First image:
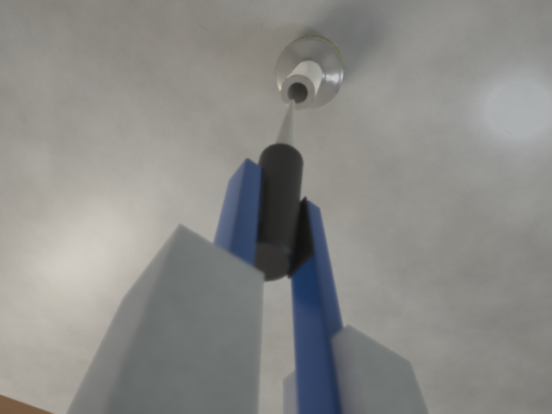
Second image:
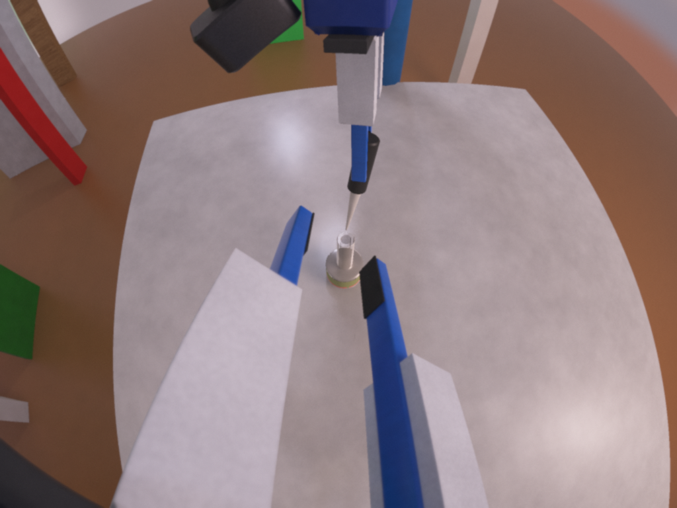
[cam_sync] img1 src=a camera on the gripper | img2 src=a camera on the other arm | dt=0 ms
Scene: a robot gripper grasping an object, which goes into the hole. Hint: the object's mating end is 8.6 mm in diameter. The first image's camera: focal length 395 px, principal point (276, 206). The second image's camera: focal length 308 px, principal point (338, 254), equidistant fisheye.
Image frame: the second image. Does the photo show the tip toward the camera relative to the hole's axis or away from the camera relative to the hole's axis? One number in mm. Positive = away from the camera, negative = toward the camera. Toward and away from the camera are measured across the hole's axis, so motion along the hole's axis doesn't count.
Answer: -0.1

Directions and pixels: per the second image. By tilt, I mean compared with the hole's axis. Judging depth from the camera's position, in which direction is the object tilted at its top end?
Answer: Away from the camera's position

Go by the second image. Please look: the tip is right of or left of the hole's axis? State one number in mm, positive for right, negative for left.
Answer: -0.1

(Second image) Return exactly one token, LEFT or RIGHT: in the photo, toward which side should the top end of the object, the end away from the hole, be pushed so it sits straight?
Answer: LEFT

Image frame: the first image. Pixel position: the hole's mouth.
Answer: (297, 93)

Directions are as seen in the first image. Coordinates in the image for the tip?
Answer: (292, 101)

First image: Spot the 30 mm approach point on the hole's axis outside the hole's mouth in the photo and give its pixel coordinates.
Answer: (288, 107)

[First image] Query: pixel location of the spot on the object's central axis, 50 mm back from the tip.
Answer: (281, 159)

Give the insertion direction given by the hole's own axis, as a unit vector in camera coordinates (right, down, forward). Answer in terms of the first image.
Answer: [0.17, -0.45, 0.88]

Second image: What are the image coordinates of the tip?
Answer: (346, 229)

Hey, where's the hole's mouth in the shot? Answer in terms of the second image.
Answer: (345, 239)

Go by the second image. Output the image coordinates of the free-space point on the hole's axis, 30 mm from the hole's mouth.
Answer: (346, 222)

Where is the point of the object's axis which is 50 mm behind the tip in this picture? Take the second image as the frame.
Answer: (356, 189)

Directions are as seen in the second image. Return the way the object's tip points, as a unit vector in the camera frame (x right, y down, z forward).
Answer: [-0.13, 0.53, 0.84]

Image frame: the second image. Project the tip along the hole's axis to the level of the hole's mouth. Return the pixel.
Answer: (345, 239)

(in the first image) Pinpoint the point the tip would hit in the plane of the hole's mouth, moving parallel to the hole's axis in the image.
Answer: (297, 92)
